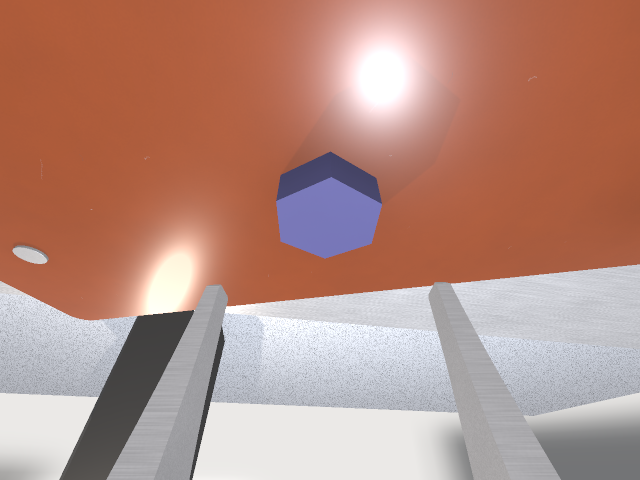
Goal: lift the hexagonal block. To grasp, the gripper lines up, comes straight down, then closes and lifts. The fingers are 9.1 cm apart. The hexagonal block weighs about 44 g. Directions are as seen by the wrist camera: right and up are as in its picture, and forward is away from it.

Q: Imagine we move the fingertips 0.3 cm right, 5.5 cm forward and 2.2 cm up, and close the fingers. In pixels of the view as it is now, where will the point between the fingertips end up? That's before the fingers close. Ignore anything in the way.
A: (328, 239)

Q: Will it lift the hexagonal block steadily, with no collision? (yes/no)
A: no

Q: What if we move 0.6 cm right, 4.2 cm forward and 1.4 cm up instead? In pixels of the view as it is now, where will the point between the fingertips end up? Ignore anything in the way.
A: (335, 253)

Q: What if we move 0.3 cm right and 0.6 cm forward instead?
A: (333, 287)
